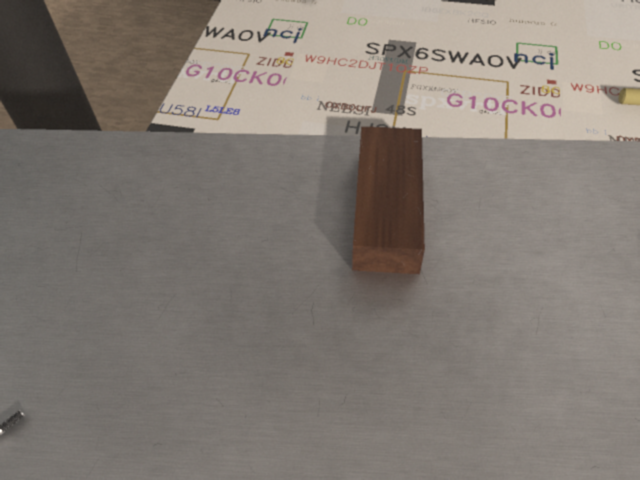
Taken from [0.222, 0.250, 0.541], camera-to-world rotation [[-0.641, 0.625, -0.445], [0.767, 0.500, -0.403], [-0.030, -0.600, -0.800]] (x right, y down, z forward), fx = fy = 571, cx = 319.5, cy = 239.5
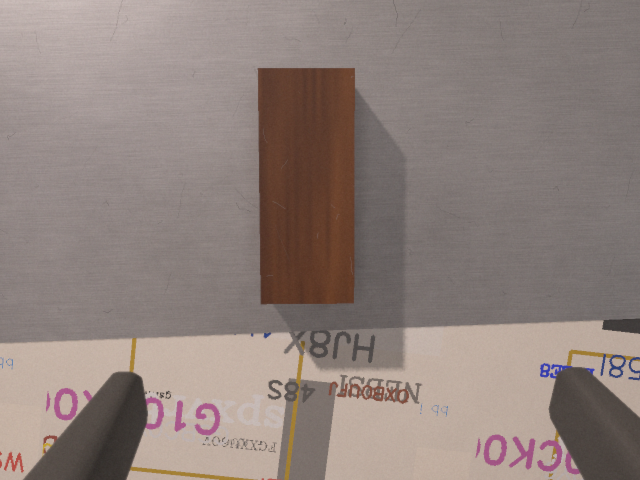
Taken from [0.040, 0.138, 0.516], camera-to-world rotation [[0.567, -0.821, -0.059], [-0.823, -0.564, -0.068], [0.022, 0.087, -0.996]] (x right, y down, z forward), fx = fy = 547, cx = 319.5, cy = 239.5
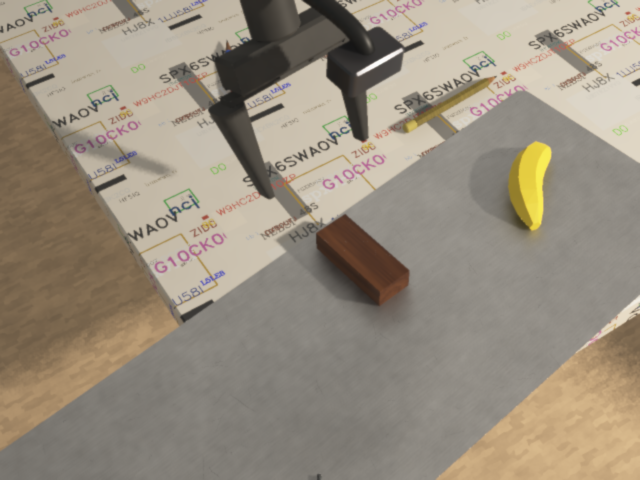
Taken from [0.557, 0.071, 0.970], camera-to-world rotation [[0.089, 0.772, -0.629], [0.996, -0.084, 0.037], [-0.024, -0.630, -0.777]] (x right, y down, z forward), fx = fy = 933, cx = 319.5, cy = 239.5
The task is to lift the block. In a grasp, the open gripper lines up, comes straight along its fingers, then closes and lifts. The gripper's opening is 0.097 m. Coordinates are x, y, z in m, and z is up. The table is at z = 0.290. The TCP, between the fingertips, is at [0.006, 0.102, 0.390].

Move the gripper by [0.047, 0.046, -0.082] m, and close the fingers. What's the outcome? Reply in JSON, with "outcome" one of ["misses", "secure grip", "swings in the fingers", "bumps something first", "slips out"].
{"outcome": "secure grip"}

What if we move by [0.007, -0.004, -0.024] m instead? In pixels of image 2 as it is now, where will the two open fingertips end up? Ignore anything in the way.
[195, 352] and [539, 349]

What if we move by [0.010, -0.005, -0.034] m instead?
[212, 337] and [534, 334]

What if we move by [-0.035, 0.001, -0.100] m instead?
[169, 373] and [398, 371]

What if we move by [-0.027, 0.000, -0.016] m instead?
[107, 456] and [467, 451]

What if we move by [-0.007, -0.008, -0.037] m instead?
[192, 383] and [507, 380]

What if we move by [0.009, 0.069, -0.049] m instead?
[22, 196] and [330, 195]

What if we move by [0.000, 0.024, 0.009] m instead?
[36, 351] and [483, 347]
